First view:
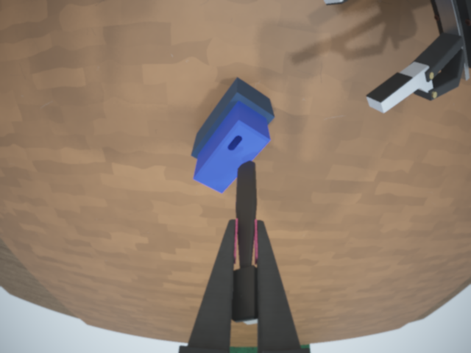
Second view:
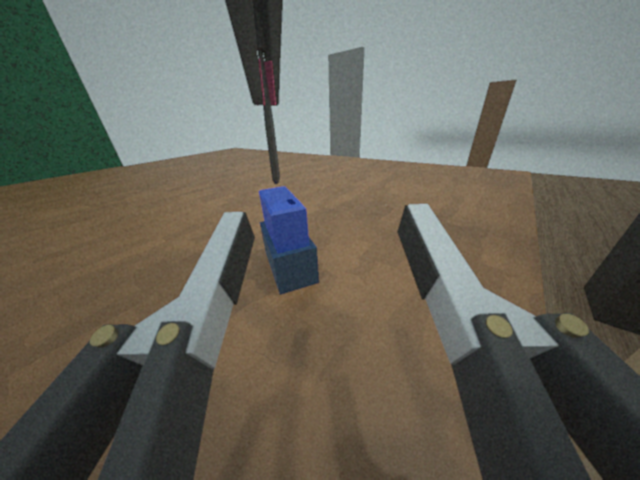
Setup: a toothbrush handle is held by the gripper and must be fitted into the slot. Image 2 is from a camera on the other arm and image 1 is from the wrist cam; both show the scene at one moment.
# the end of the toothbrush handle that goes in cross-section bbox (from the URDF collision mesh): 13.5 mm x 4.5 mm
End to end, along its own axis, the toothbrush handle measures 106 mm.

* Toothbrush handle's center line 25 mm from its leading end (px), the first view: [246, 188]
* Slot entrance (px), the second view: [291, 201]
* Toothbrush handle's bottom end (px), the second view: [276, 183]
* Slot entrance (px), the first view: [234, 143]
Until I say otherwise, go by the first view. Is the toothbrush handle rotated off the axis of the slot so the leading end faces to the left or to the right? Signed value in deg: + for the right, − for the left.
1
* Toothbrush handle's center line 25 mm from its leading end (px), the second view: [272, 149]
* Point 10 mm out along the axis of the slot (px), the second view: [289, 190]
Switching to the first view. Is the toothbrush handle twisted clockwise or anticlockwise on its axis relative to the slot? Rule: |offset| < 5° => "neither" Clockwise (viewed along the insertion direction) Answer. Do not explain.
Clockwise
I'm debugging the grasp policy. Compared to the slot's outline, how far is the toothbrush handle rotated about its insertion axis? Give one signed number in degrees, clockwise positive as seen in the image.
25°
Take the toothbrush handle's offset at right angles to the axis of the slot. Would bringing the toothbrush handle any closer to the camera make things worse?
No
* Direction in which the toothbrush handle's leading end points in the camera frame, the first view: [0.03, -0.64, 0.77]
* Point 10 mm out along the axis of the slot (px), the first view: [234, 150]
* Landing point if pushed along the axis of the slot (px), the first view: [245, 149]
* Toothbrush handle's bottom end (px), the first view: [246, 163]
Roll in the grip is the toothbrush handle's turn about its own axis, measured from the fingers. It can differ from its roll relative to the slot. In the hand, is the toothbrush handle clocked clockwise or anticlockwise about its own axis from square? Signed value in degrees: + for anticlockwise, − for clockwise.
32
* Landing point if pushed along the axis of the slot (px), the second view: [279, 203]
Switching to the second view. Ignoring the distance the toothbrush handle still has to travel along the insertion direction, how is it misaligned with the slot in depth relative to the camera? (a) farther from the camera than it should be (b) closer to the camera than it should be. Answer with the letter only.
b
